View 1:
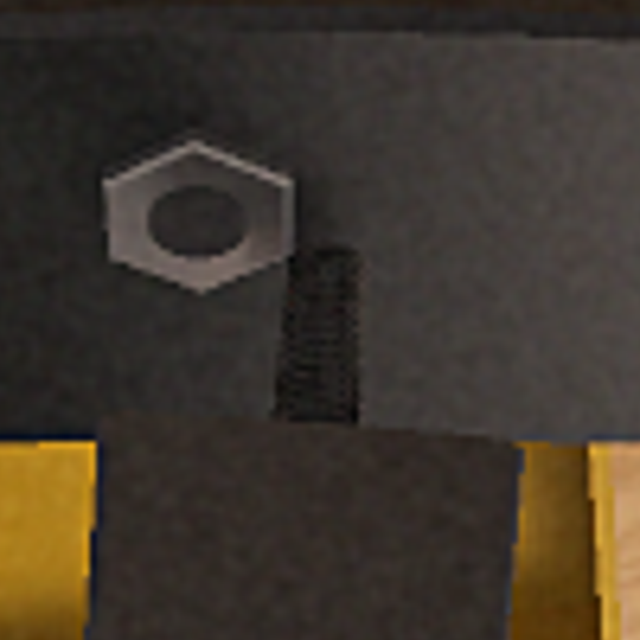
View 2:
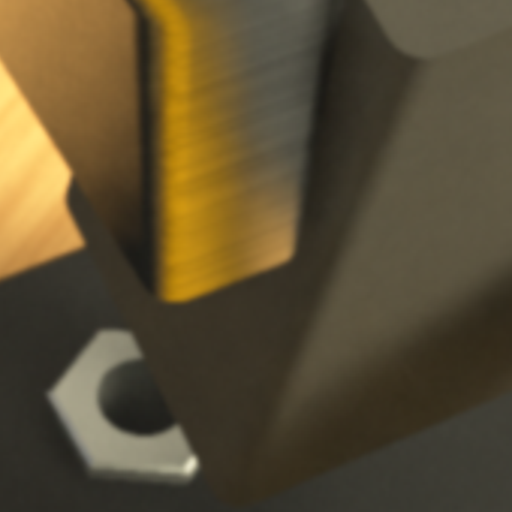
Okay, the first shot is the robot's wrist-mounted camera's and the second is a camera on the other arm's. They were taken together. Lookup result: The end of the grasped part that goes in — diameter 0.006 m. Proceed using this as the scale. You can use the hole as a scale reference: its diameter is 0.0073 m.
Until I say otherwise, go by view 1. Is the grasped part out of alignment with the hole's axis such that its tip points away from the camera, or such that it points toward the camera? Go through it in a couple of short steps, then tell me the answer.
Tip at (328, 262)
20 mm back along its center line: (308, 508)
If it were straight, that would be at (332, 476)
The difference has a component of 37.2 px away from the camera
At about 9.35 px/mm, that's 37.2 / 9.35 = 4.0 mm
Its tail end leans asin(4.0 / 20) = 12° that way, so its tip points toward the camera
Answer: toward
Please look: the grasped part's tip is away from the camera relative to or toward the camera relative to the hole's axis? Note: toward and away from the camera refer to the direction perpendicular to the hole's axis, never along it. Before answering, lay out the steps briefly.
View 1: tip at (328, 262), hole at (197, 223)
View 2: tip at (266, 381), hole at (142, 397)
Let g be the gap along the axis, d the offset away from view 1's camera, and s the offset to the right in view 1
s ≈ 9.2 mm
In view 1 it looks 2.5 mm out along the axis: 0.69 g + 0.72 d - 0.03 s = 2.5
In view 2 it looks 2.3 mm out along the axis: 0.54 g - 0.71 d + 0.45 s = 2.3
Solving: g = 0.7 mm, d = 3.2 mm
Answer: away
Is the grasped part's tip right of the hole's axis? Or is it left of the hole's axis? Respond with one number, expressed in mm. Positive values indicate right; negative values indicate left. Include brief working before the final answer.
Tip at (328, 262), hole at (197, 223)
Gap along the axis ≈ 0.8 mm
Pushed straight in, it lands at (328, 255)
Its miss has a component of 130.8 px right
Scale that way ≈ 14.21 px/mm
Offset = 130.8 / 14.21 = 9.2 mm
Answer: +9.2
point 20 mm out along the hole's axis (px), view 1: (189, 435)
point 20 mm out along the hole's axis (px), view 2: (160, 243)
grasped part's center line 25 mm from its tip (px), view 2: (319, 248)
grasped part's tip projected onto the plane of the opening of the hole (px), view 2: (265, 386)
